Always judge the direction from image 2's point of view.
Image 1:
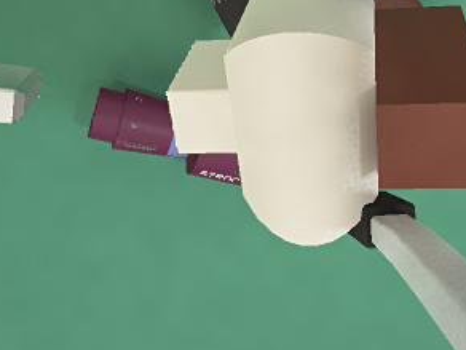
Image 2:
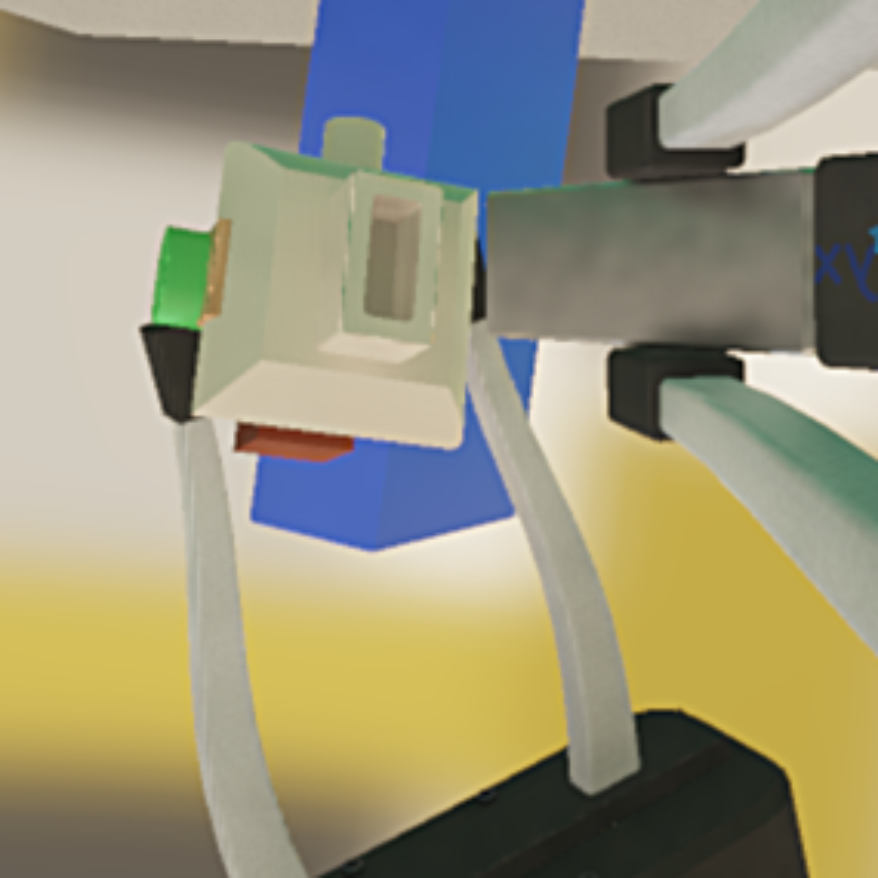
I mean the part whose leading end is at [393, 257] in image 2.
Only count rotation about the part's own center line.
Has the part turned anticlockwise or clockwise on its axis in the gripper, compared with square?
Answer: Clockwise
